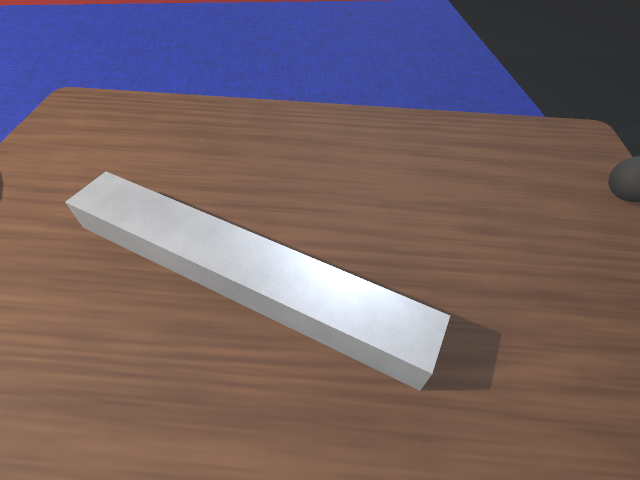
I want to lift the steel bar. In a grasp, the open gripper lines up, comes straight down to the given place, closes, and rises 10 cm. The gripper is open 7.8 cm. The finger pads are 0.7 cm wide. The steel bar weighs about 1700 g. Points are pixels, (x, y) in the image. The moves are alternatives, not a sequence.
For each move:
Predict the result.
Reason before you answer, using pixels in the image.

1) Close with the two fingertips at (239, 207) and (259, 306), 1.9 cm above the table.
Way in: clear.
The fingers overlap it by 0.7 cm from their tips.
They meet a corner or a slope.
That's too steep for friction to hold.
Answer: It slips out of the fingers as they lift.

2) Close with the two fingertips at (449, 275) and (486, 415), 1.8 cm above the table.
Way in: clear.
Between the pads: nothing. They close 0.5 cm to the side of it.
Answer: The fingers miss it, and close on air.
